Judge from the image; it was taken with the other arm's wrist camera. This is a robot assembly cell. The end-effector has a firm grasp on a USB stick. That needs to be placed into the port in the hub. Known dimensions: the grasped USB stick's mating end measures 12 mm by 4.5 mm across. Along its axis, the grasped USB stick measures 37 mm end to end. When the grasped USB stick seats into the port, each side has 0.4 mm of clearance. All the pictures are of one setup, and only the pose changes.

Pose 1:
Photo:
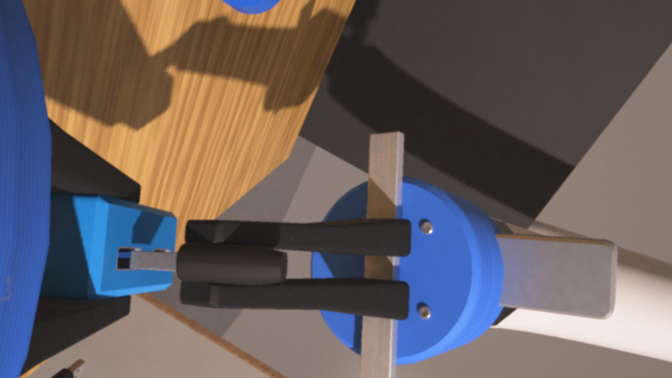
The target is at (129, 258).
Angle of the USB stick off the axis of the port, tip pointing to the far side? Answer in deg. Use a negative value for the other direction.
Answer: 0

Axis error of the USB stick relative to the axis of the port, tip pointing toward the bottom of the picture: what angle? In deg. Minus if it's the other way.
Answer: 0
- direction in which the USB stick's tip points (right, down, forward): [-1.00, -0.04, 0.08]

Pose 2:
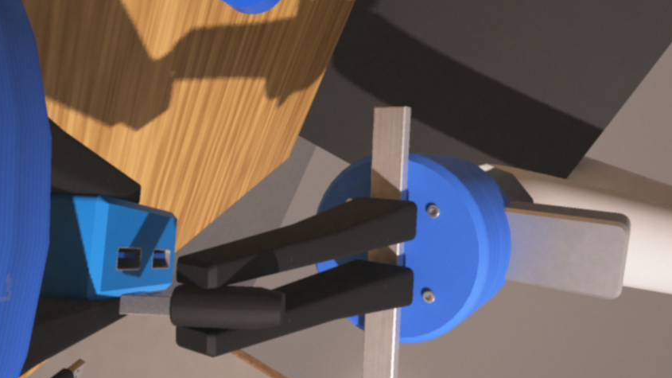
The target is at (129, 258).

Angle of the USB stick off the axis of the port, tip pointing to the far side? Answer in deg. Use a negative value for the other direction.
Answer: -3

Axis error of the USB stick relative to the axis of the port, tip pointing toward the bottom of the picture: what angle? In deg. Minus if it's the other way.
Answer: 1
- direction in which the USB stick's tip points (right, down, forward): [-1.00, -0.04, 0.02]

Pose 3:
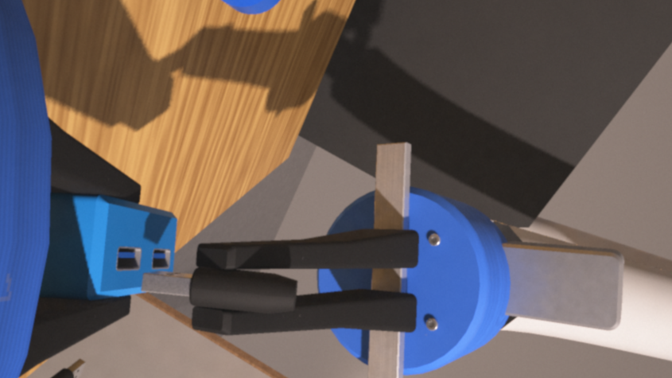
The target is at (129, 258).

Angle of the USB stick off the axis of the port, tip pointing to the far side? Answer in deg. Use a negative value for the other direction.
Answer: -5

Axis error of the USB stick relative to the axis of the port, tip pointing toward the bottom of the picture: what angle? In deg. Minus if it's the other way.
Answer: -3
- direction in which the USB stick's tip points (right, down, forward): [-0.99, -0.10, 0.00]
